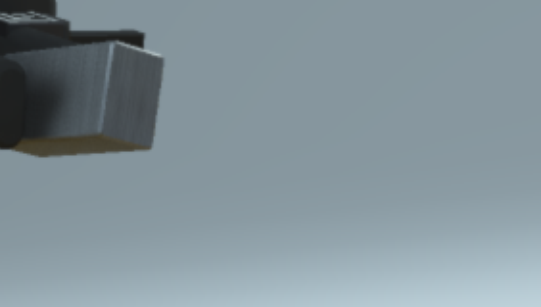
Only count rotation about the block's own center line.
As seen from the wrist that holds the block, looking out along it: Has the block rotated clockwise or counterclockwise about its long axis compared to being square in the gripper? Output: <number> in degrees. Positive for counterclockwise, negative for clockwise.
16

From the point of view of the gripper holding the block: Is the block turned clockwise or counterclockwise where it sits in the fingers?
Counterclockwise

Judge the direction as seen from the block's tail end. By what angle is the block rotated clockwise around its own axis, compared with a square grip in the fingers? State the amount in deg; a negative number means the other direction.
-16

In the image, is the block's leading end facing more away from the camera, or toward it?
Toward

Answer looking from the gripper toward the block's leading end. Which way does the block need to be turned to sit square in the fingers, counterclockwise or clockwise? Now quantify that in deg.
16° clockwise
